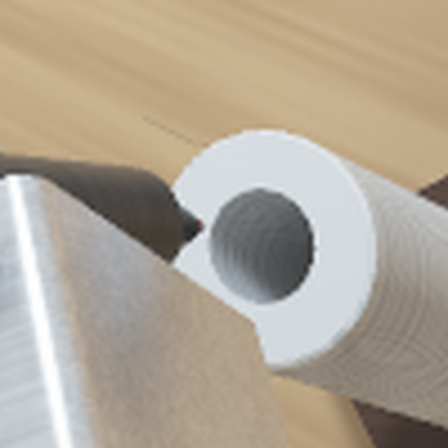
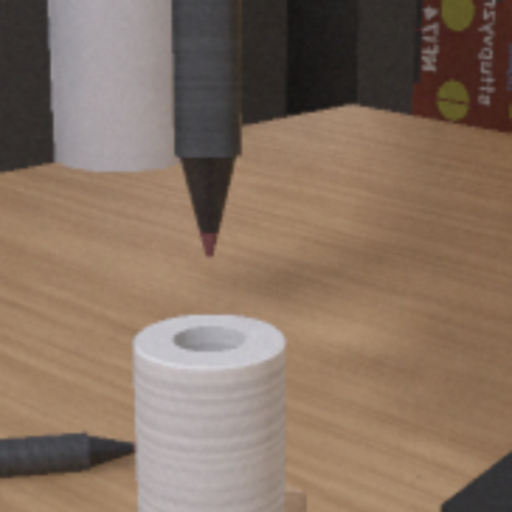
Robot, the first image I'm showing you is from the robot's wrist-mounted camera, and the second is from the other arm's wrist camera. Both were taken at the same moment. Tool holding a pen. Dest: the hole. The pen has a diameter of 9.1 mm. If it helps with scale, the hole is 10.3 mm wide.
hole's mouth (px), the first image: [260, 245]
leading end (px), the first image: [200, 226]
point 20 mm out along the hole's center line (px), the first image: [152, 202]
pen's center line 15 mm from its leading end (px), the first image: [124, 223]
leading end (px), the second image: [209, 257]
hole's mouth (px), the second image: [209, 338]
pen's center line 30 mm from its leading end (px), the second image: [206, 33]
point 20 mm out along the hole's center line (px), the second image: [208, 199]
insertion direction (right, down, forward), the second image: [-0.01, 0.95, 0.32]
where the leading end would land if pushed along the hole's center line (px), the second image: [210, 337]
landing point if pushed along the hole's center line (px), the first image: [261, 251]
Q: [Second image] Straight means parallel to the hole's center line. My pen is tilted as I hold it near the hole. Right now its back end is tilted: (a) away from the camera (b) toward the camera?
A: a
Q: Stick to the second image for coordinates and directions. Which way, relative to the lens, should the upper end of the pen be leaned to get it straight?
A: Toward the lens
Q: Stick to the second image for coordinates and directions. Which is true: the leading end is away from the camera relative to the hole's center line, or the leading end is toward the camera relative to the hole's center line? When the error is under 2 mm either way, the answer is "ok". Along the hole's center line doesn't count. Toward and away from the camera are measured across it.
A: ok
